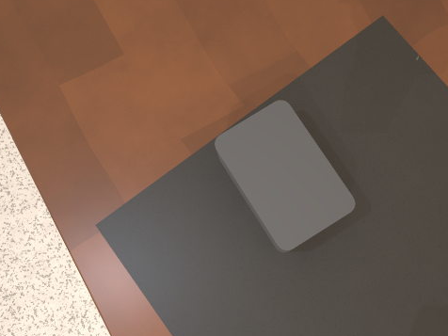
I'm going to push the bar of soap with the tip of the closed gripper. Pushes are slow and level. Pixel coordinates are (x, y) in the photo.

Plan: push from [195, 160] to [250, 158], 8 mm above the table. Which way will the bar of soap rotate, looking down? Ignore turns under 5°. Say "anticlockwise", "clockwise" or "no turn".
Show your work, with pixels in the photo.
In the photo, it goes mostly right.
The center of mass is at [282, 178].
The push's line passes above the center of mass.
Pushing right, above the center of mass, turns it clockwise.
Answer: clockwise
